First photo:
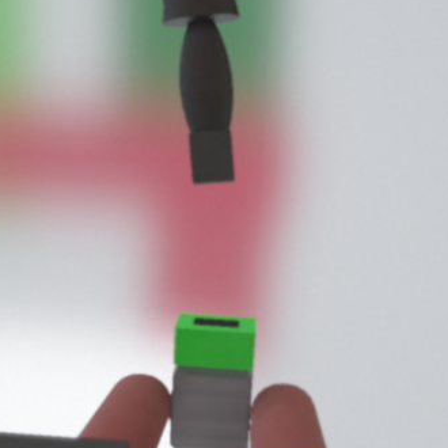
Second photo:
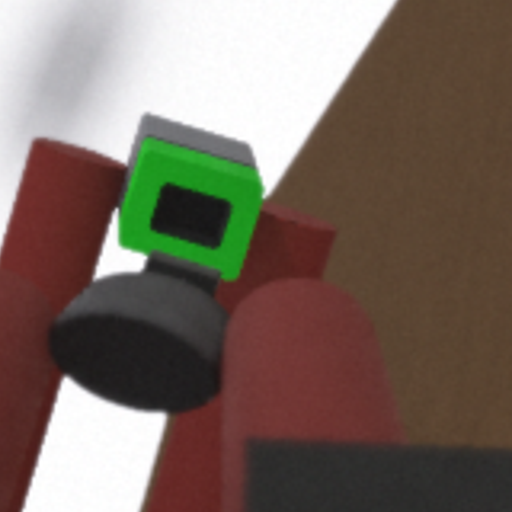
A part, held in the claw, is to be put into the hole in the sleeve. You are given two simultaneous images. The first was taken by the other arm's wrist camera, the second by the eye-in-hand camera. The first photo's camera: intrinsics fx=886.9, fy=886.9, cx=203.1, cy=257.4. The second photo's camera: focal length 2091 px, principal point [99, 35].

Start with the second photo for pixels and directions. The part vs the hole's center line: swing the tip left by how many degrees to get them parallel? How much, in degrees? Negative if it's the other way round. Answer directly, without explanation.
+6
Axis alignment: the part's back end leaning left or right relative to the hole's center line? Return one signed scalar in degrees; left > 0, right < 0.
+6
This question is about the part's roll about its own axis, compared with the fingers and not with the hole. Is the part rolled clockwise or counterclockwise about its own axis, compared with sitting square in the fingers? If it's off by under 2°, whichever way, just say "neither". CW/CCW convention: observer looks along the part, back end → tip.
Clockwise
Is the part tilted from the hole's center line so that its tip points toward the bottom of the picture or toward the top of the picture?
Down
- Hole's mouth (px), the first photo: [216, 322]
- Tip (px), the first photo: [214, 182]
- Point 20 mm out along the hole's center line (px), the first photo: [222, 214]
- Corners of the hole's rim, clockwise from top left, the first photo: [194, 317], [240, 320], [239, 328], [192, 324]
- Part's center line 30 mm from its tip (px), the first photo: [200, 14]
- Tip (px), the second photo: [180, 282]
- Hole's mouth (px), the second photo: [191, 216]
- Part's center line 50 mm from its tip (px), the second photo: [140, 350]
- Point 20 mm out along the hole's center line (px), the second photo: [198, 263]
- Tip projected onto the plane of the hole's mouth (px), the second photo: [173, 219]
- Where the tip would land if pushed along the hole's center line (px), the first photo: [206, 323]
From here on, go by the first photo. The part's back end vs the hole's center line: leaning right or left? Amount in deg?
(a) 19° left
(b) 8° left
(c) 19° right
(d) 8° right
b
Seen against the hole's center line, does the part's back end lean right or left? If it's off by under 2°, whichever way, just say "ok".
Left
